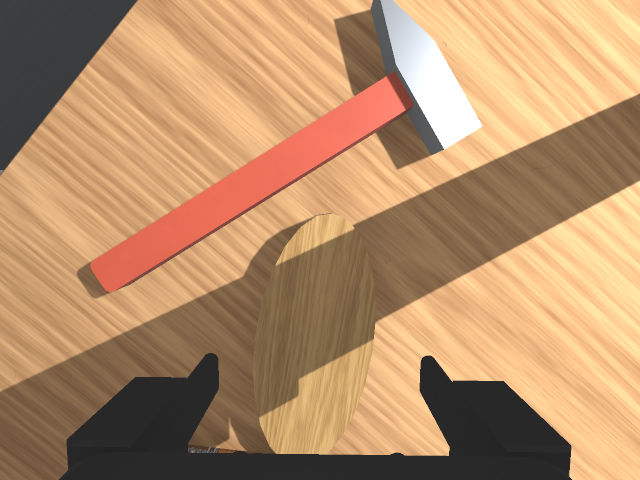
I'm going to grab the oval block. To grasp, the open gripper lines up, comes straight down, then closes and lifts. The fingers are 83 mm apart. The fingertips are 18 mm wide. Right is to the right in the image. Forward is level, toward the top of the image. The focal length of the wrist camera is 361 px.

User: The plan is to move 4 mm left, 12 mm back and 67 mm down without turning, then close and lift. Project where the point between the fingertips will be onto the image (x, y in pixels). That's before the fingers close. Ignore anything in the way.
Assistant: [313, 341]

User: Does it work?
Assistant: Yes

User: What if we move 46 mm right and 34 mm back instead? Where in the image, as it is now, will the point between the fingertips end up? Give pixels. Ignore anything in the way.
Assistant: [428, 450]

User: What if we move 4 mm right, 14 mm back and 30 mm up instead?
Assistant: [331, 452]
